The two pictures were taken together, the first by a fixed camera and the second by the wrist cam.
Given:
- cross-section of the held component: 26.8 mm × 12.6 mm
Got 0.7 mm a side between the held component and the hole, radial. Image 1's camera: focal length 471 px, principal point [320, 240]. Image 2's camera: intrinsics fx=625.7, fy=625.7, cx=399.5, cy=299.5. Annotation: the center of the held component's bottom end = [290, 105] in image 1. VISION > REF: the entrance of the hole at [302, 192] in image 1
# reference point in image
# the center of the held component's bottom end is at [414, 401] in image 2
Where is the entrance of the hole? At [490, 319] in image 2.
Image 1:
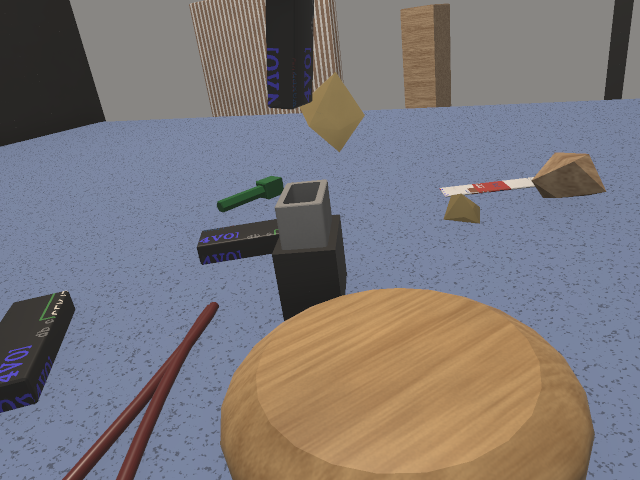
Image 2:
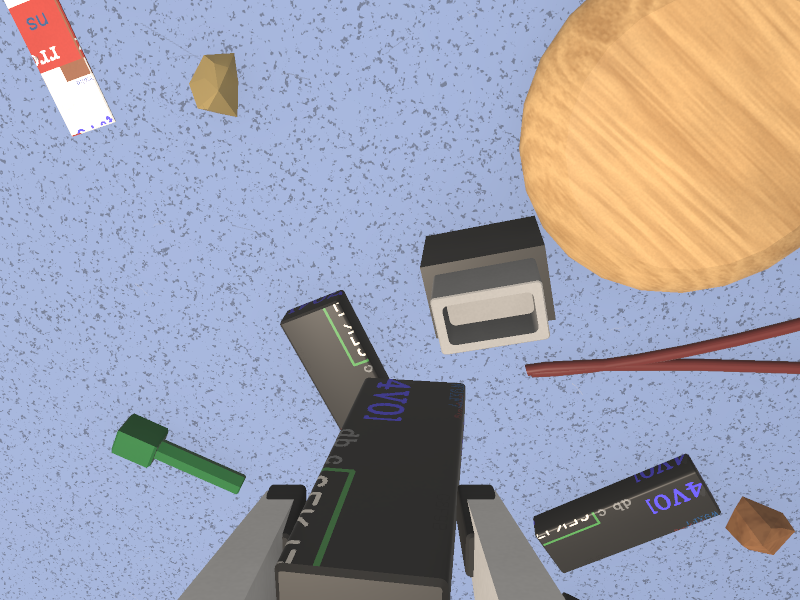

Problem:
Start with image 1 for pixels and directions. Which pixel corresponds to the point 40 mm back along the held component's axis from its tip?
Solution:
[290, 7]

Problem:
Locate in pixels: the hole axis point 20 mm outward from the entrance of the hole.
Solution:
[296, 147]

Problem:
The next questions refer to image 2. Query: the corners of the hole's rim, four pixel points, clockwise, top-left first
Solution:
[441, 306], [532, 291], [539, 332], [449, 346]

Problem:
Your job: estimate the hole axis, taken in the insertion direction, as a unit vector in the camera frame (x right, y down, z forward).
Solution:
[0.10, -0.41, 0.91]

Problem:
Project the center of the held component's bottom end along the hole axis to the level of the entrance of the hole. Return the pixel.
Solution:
[422, 339]

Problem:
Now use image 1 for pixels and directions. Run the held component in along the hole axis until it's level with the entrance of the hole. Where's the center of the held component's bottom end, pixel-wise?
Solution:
[301, 178]

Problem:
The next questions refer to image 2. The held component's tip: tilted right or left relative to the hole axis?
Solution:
Right

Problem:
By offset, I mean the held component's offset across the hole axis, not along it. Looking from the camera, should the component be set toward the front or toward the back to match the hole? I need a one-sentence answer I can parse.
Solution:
It should be set toward the front.

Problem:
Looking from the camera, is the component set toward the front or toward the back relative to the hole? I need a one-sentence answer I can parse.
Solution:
It is set toward the back.

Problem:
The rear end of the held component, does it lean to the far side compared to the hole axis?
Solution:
No

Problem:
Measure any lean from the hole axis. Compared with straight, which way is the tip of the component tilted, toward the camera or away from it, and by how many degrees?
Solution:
Away from the camera, 8°

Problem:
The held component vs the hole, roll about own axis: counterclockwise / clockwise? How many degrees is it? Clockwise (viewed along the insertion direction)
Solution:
Clockwise, 12 degrees

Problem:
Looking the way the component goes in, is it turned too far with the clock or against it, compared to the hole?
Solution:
With it

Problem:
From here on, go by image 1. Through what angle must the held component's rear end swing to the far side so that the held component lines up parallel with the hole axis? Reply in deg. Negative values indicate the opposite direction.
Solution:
+1

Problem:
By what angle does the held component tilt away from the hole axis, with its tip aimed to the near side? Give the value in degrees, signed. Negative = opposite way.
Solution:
-1

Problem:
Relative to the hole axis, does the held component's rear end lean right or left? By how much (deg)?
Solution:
Right, 8 degrees
